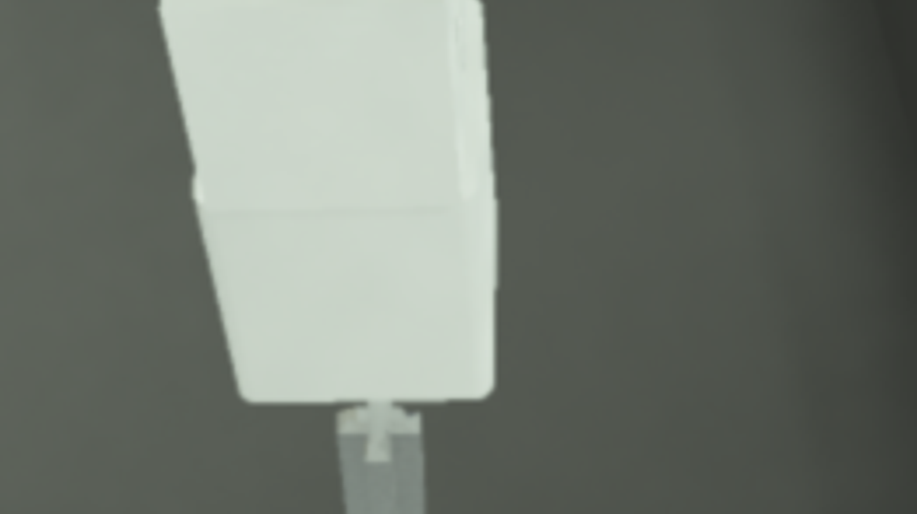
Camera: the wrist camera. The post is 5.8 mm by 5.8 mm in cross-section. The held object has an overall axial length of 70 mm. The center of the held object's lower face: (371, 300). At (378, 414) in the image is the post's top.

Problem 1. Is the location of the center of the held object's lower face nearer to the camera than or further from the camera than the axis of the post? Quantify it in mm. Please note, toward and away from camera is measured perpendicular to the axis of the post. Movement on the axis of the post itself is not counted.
Nearer, 1 mm

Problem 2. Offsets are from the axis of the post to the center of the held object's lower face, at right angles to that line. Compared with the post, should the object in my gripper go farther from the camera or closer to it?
It should go farther from the camera.

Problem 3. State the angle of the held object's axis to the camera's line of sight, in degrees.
37 deg

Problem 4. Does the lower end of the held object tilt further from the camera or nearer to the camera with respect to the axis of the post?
Nearer

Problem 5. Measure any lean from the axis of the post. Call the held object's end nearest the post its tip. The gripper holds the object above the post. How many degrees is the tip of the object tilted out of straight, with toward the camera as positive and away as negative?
+7°

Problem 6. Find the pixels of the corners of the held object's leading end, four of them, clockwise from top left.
(258, 206), (495, 202), (493, 401), (238, 405)

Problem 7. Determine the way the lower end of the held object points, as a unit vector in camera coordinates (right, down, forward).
[0.04, 0.63, 0.78]

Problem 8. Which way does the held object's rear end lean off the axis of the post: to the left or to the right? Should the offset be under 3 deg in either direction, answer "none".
none

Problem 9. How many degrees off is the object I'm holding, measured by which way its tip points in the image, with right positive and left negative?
2°

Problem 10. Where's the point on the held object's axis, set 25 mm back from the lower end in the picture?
(331, 22)

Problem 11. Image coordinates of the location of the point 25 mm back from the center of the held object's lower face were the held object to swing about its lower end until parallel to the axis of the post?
(352, 67)

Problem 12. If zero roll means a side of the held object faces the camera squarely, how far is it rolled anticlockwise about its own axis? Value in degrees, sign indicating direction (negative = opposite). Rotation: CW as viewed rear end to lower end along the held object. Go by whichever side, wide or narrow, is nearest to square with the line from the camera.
-9
